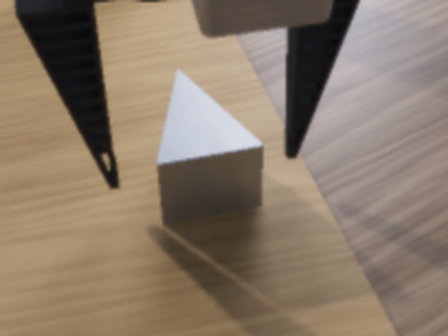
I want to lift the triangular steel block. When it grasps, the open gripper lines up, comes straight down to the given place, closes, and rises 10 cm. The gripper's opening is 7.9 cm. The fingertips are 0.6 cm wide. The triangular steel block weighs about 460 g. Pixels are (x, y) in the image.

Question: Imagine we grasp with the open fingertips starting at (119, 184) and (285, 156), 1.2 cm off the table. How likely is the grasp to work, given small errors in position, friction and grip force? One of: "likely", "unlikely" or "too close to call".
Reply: likely
